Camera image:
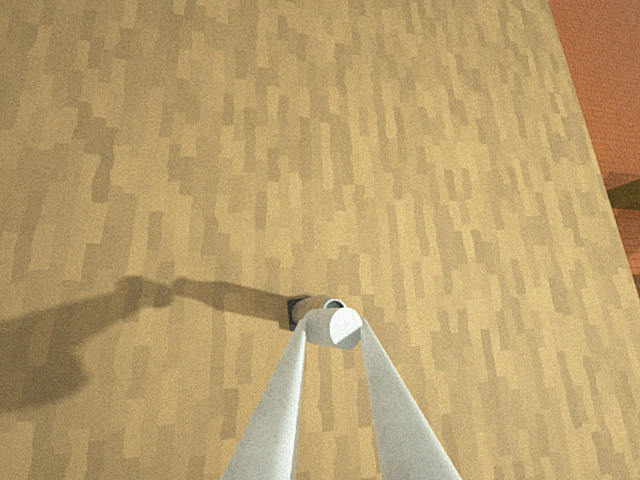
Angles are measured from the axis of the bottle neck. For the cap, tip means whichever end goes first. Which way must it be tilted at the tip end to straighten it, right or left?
right
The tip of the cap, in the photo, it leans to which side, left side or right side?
left
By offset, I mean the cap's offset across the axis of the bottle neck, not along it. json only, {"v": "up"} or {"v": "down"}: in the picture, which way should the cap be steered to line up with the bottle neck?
{"v": "up"}
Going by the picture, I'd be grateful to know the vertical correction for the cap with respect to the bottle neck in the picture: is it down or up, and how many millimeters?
Up, 9 mm
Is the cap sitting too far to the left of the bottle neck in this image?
Yes
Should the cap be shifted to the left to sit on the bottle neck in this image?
No
